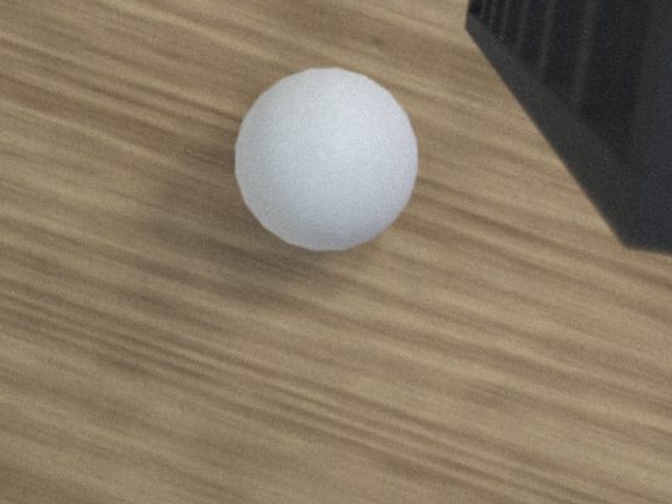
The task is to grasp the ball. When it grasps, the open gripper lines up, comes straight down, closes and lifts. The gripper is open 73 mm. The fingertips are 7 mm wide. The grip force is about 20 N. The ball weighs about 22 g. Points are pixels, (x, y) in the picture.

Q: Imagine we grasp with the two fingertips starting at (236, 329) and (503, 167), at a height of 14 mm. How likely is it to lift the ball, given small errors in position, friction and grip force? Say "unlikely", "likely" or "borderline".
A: unlikely
